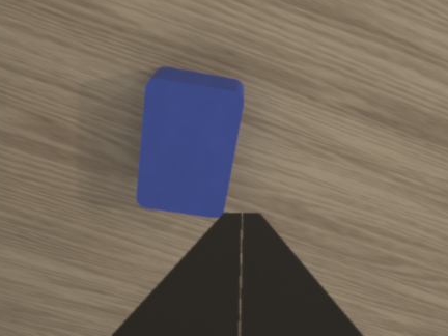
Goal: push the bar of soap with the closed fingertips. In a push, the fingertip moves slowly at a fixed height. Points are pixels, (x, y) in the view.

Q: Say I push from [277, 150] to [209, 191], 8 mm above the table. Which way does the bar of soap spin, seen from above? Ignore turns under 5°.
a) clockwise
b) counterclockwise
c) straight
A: a
